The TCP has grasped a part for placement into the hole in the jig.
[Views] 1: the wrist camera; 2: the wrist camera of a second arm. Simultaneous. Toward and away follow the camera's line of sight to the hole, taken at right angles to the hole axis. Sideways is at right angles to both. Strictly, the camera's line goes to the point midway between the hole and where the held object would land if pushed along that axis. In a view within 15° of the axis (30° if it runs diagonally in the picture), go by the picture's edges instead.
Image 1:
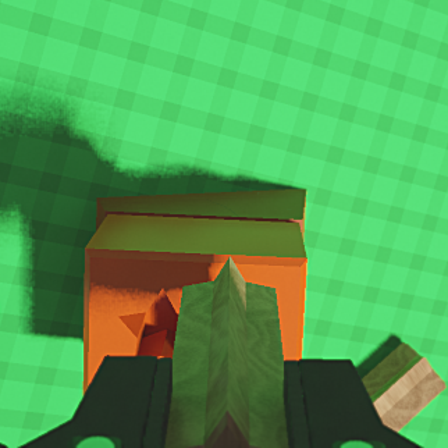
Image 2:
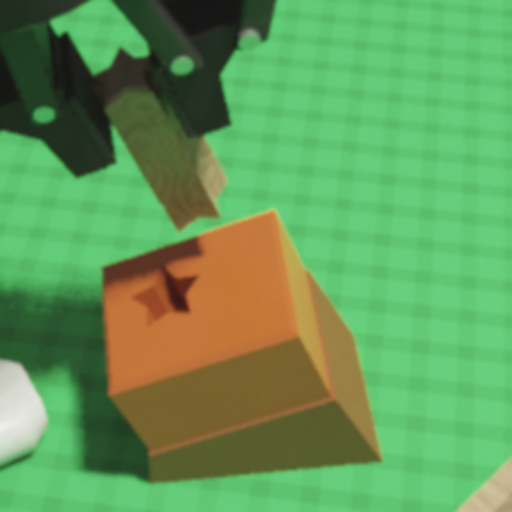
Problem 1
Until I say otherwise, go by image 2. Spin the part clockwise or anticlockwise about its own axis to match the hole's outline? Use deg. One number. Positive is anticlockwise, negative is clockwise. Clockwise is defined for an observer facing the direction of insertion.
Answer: -1

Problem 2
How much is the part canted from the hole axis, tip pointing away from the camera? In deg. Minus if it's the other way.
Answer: 5

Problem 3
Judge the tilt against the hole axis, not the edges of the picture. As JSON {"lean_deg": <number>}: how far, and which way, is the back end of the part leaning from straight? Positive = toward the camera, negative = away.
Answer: {"lean_deg": 5}

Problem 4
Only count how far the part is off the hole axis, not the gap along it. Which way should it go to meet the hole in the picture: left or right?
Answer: Left

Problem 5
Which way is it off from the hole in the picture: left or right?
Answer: Right

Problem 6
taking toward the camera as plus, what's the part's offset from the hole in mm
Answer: -8.9 mm
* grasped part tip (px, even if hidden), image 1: [229, 299]
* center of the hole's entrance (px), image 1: [161, 332]
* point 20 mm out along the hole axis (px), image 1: [150, 374]
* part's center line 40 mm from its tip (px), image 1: [227, 421]
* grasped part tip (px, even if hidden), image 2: [196, 203]
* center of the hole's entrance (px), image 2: [166, 295]
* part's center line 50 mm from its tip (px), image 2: [126, 79]
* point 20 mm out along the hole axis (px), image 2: [136, 248]
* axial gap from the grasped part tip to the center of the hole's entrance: 13.9 mm
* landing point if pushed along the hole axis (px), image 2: [214, 237]
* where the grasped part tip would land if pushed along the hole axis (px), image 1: [230, 275]

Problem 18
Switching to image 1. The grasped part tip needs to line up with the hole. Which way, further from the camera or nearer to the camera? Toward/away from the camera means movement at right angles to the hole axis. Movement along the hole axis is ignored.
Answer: further
